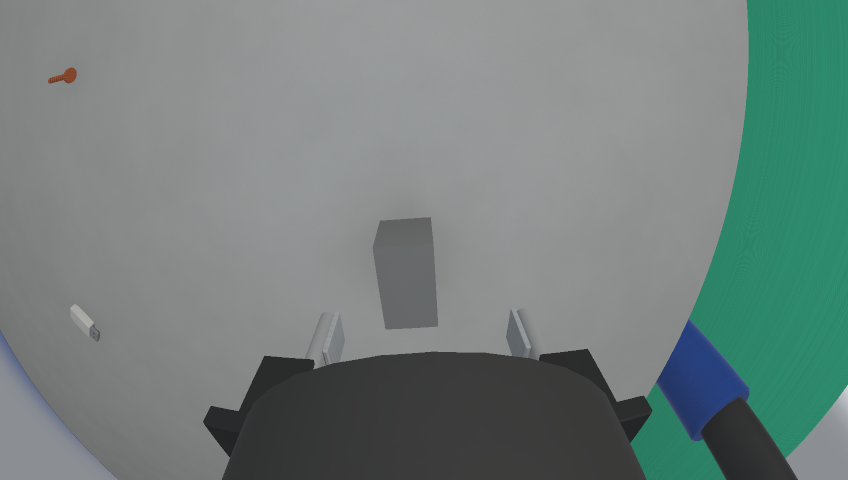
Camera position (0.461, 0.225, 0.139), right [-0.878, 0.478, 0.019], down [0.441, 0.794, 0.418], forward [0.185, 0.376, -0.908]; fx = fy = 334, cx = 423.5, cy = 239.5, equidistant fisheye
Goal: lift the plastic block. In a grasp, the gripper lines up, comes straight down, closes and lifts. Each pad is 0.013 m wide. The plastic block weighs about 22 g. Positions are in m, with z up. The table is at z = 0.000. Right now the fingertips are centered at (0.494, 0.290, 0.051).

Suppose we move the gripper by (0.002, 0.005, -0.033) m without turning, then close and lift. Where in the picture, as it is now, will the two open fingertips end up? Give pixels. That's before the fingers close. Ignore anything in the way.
(360, 287) and (491, 285)

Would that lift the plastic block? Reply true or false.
true
